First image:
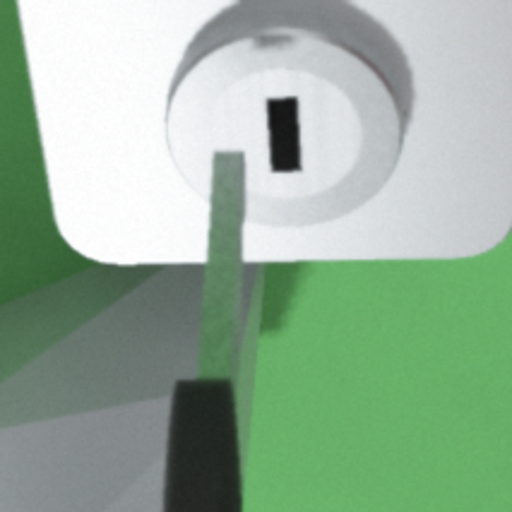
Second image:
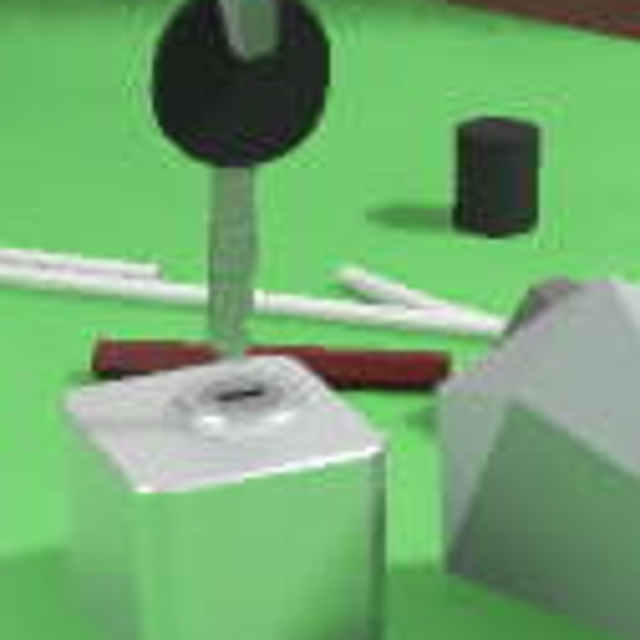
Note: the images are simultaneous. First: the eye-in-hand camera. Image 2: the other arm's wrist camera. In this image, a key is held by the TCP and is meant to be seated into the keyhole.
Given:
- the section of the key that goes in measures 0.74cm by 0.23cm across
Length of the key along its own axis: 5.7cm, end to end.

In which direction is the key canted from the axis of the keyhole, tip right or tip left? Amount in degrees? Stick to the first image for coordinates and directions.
Left, 1 deg

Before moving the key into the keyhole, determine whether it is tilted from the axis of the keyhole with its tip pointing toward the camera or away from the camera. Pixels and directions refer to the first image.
Toward

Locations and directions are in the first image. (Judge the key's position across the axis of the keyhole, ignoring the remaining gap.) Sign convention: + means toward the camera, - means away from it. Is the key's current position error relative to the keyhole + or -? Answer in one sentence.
The error is +.

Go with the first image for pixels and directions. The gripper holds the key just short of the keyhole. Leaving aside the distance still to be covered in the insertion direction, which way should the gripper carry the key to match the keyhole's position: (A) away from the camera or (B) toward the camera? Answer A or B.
A
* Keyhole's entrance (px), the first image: (284,134)
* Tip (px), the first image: (231,161)
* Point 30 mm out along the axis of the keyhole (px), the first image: (273,373)
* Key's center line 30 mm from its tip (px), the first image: (215,431)
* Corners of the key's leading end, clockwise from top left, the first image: (216,151), (245,151), (246,172), (218,172)
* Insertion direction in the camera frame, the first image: [0.00, -0.75, 0.66]
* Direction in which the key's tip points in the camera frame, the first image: [-0.01, -0.78, 0.62]
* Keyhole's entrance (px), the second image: (241,395)
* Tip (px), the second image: (231,360)
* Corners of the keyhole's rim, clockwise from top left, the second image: (214,396), (261,387), (268,394), (221,402)
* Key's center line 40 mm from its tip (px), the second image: (240,103)
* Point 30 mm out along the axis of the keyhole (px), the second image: (238,211)
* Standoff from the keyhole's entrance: 8 mm
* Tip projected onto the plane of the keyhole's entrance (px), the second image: (232,408)
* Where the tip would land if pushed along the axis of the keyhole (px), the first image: (235,104)

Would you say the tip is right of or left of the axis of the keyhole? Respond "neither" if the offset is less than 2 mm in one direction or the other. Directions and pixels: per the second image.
neither

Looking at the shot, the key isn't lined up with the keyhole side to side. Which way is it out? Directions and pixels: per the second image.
Left

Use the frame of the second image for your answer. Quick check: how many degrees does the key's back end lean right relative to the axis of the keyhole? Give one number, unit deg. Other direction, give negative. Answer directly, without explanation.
3
